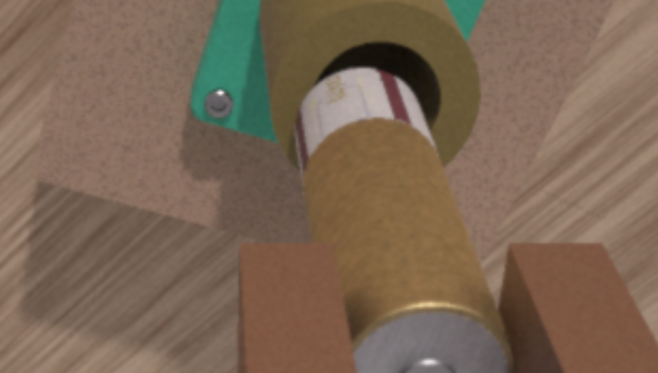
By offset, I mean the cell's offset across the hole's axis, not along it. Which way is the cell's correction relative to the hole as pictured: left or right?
Right

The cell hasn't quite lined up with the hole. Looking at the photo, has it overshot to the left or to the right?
It has overshot to the left.

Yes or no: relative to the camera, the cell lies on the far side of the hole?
Yes

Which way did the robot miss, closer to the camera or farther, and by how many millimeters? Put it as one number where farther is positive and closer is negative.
+3 mm

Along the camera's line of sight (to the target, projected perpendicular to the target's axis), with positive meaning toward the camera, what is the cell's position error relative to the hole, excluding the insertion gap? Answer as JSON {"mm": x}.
{"mm": -3}
